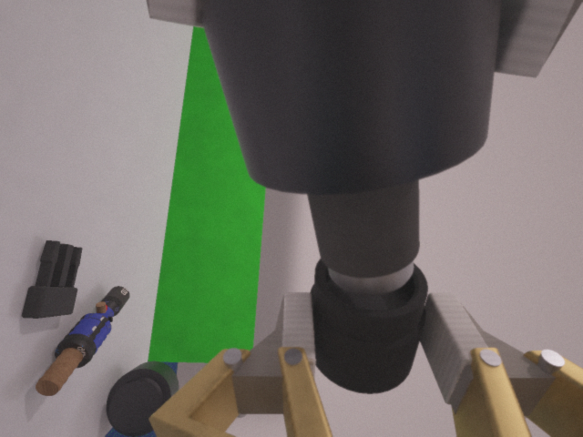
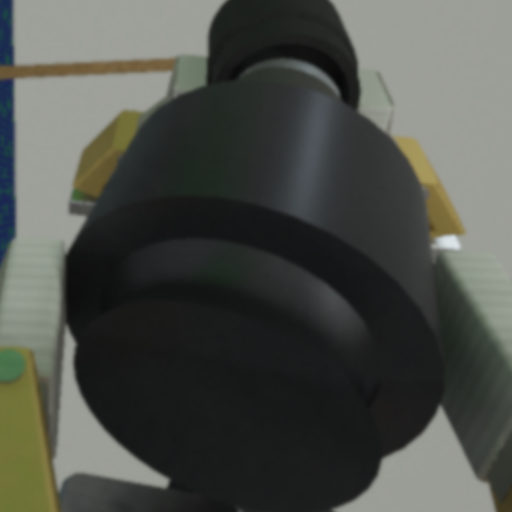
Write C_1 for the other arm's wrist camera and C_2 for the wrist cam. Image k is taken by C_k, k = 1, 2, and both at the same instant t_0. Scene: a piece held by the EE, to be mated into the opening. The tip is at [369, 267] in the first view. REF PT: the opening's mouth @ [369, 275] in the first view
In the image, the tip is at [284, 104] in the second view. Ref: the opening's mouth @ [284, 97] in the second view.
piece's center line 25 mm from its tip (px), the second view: [271, 162]
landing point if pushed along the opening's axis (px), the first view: [368, 275]
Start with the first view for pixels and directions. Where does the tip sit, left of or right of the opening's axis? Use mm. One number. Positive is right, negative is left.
-0.3
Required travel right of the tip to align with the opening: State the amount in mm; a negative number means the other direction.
0.3
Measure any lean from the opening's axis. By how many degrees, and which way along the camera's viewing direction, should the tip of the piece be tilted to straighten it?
3.8° toward the camera
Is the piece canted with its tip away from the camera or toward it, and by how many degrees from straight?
Tip away from the camera, 3.8°
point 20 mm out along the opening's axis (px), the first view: [377, 220]
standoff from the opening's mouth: 3.1 mm
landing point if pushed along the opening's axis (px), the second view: [283, 97]
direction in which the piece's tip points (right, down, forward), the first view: [0.21, 0.85, 0.49]
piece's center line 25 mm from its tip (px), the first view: [361, 197]
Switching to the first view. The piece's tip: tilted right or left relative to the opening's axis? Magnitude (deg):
11.1° right
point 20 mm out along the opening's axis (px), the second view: [293, 143]
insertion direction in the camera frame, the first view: [0.01, 0.87, 0.49]
